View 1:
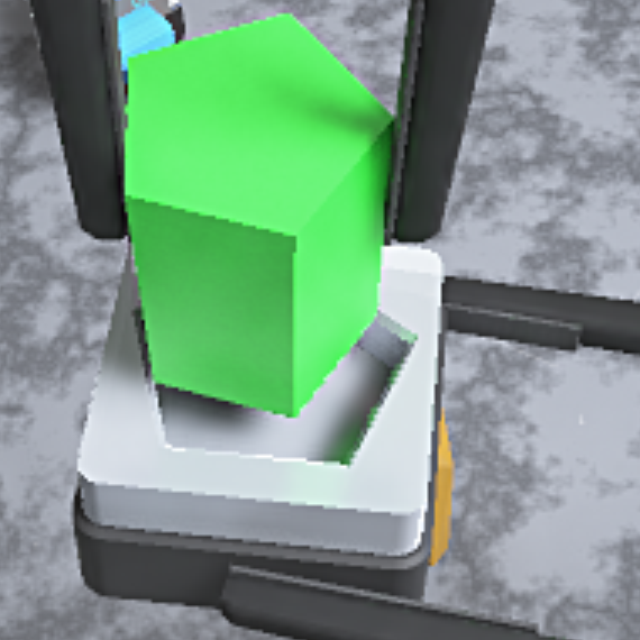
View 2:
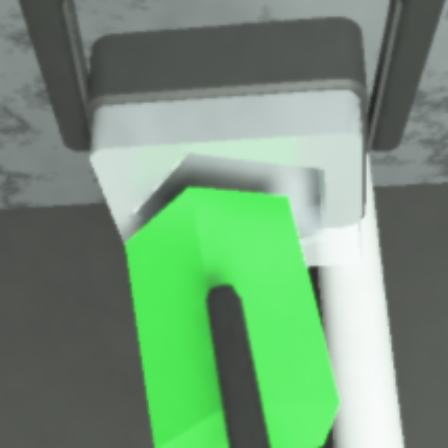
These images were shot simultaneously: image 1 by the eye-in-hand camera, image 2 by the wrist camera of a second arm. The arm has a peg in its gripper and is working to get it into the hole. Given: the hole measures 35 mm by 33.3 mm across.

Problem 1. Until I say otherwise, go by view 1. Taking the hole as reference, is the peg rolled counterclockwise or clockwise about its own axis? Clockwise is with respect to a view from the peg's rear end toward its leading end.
clockwise

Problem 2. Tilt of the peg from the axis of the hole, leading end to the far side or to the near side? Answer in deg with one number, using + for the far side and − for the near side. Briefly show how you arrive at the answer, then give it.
If it were straight, the peg would be seen about 42° from end-on
It's seen about 32° from end-on
Its rear end leans 42 - 32 = 10° to the near side, so its leading end points to the far side
Final answer: 10

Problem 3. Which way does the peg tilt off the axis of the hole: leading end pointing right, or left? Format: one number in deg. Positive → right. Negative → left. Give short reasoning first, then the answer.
Leading end at [254, 316]
30 mm back along its center line: [248, 171]
If it were straight, that would be at [255, 136]
The difference has a component of 6.4 px left
At about 8.96 px/mm, that's 6.4 / 8.96 = 0.7 mm
Its rear end leans asin(0.7 / 30) = 1° that way, so its leading end points right
Final answer: 1

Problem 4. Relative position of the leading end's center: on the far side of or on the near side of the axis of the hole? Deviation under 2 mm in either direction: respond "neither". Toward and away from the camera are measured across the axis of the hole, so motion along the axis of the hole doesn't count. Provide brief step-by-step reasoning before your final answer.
View 1: leading end at [254, 316], hole at [269, 358]
View 2: leading end at [213, 233], hole at [236, 212]
Let g be the gap along the axis, d the offset away from view 1's camera, and s the offset to the right in view 1
s ≈ -2.0 mm
In view 1 it looks 5.3 mm out along the axis: 0.66 g + 0.76 d + 0.01 s = 5.3
In view 2 it looks -4.2 mm across the axis (right is positive): -0.98 d - 0.21 s = -4.2
Solving: g = 2.6 mm, d = 4.7 mm
Final answer: far side
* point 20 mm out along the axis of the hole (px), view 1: [271, 246]
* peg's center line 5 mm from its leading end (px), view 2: [217, 257]
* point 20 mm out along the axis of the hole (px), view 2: [236, 313]
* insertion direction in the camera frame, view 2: [0.00, -0.87, 0.50]
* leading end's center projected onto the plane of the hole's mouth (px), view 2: [213, 220]
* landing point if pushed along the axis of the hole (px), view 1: [254, 330]
